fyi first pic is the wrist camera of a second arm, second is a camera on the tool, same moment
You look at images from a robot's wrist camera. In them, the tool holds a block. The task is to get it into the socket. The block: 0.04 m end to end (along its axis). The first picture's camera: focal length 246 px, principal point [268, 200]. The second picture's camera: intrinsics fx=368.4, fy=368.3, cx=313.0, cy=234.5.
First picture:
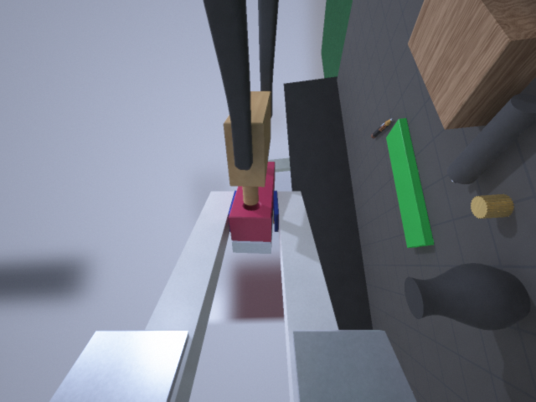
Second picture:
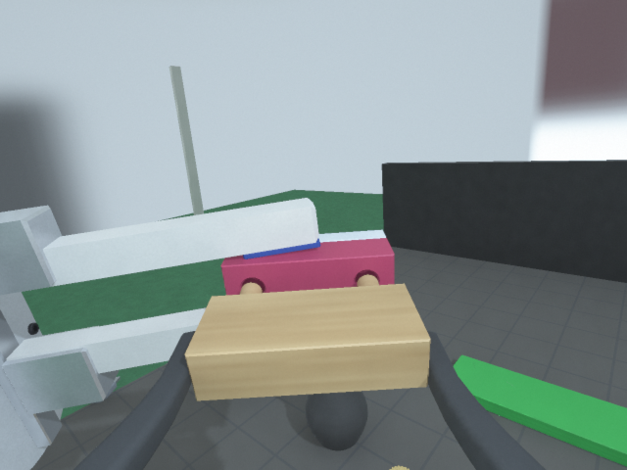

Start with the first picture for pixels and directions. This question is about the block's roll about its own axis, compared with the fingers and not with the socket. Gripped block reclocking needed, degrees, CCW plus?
-4°
